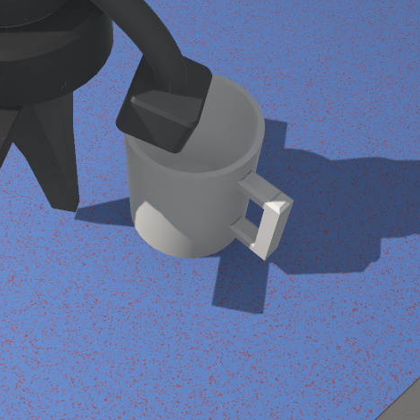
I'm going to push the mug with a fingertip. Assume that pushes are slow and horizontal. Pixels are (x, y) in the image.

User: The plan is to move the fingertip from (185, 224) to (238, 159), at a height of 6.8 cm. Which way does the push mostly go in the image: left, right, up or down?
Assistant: up

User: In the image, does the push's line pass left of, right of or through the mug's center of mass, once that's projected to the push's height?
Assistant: Right of it

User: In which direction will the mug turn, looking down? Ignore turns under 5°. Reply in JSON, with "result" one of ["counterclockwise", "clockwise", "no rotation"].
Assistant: {"result": "counterclockwise"}
